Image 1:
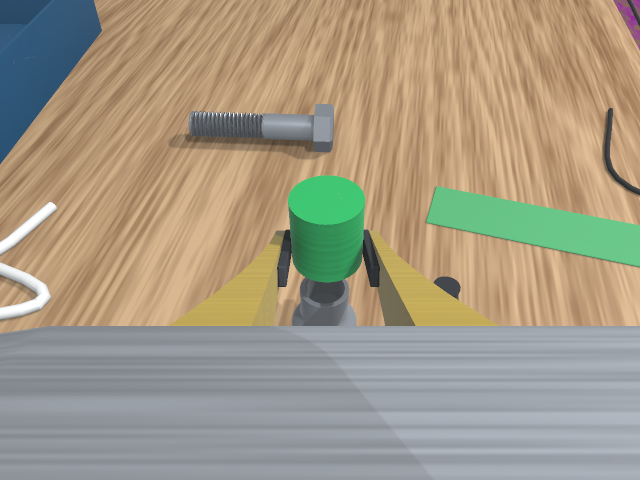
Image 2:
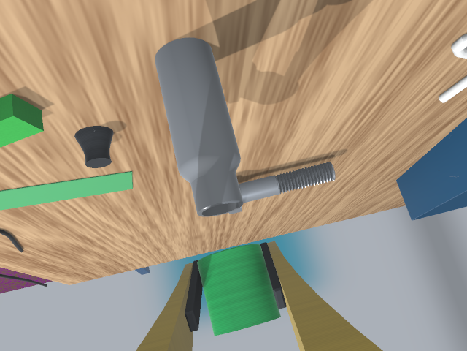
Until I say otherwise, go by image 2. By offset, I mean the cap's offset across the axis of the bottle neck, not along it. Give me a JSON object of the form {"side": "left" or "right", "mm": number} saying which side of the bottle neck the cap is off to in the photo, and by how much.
{"side": "left", "mm": 1}
